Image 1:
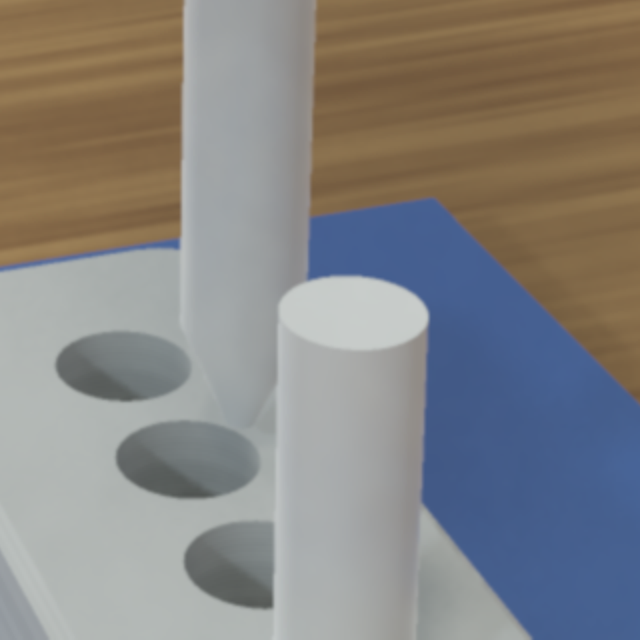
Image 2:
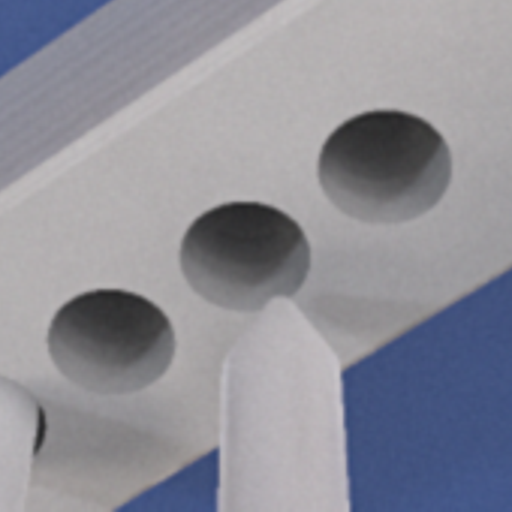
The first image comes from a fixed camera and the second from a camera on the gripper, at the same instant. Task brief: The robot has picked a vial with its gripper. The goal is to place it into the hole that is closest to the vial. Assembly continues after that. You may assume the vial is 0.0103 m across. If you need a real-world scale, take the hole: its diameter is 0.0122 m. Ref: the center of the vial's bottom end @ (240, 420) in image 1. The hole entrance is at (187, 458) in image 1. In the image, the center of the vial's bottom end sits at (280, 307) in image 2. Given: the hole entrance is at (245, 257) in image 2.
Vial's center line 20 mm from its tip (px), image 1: (245, 209)
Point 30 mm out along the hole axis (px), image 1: (189, 139)
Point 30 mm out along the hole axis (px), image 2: (240, 489)
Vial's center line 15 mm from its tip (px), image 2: (282, 420)
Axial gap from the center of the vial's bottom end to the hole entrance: 2.6 mm
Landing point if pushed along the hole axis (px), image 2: (280, 290)
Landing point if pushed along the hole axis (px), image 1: (240, 447)
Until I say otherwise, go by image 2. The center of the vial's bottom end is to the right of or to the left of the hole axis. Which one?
Right
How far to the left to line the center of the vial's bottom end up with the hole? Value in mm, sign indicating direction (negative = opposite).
3.3
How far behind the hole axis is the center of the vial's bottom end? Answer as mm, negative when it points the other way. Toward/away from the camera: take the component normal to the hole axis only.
3.6
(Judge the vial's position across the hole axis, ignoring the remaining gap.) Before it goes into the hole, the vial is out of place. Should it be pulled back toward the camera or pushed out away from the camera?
Pulled back
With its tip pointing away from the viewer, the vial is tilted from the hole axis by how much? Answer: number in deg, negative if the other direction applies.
0
